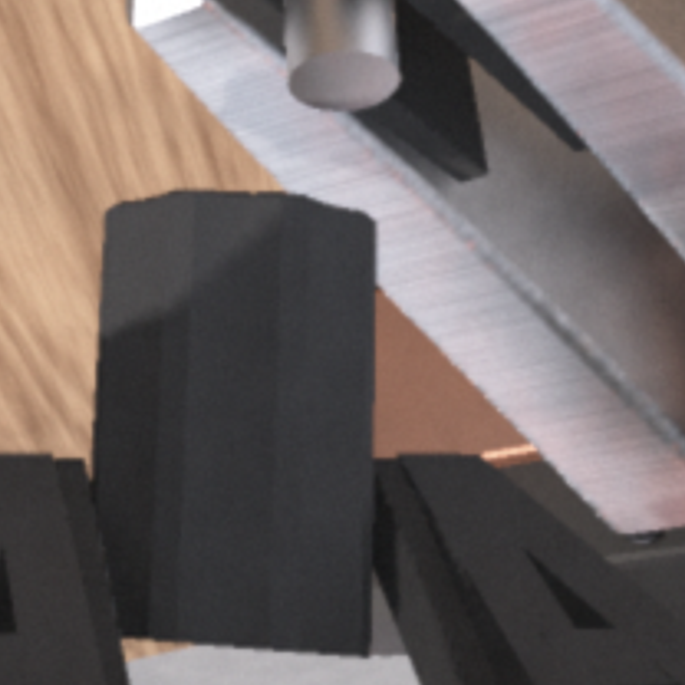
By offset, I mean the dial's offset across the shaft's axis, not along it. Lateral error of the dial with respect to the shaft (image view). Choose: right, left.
Left

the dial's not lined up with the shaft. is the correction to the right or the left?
to the right

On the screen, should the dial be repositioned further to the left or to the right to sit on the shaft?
It should be repositioned further to the right.

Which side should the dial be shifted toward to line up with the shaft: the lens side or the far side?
the lens side

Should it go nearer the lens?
Yes

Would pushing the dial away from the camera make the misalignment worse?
Yes

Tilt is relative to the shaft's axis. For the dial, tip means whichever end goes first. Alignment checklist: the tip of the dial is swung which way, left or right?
right

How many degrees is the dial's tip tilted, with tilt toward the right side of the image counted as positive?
4°

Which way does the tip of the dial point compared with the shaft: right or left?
Right

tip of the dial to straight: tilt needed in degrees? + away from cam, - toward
+16°

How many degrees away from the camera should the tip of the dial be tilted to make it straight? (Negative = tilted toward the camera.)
16°
